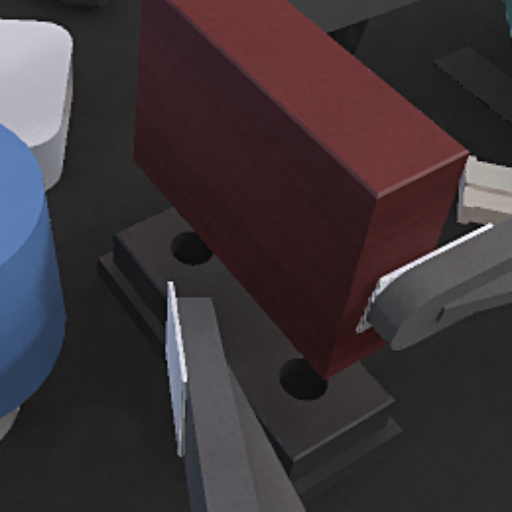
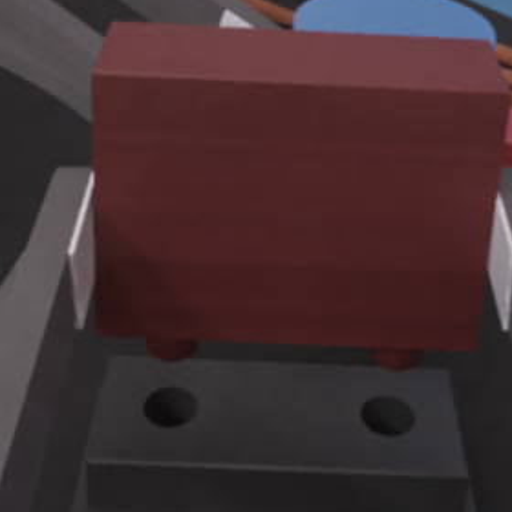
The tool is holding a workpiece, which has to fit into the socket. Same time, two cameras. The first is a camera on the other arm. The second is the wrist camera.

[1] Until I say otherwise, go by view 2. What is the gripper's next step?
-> It's lined up and straight, so guide it straight in.
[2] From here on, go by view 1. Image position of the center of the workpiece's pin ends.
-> (251, 270)
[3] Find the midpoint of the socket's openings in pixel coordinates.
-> (244, 309)
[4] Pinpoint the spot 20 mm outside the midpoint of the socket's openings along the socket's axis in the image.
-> (258, 233)
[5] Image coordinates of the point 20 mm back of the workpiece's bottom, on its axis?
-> (267, 187)
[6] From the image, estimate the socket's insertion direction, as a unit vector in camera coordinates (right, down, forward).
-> [0.00, 0.74, 0.68]
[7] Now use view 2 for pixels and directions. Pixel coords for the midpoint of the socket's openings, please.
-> (279, 411)
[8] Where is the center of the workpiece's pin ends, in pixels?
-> (283, 351)
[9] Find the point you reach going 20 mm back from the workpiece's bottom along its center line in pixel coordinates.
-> (290, 230)
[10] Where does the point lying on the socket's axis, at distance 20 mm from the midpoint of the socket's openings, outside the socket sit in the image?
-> (286, 295)
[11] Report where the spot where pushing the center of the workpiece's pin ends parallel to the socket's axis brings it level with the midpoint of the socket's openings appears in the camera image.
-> (279, 411)
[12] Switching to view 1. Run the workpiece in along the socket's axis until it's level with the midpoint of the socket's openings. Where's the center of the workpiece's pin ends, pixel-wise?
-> (244, 309)
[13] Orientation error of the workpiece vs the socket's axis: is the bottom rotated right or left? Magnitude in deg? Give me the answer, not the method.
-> 0°
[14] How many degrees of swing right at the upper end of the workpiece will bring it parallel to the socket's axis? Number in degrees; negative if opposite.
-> 0
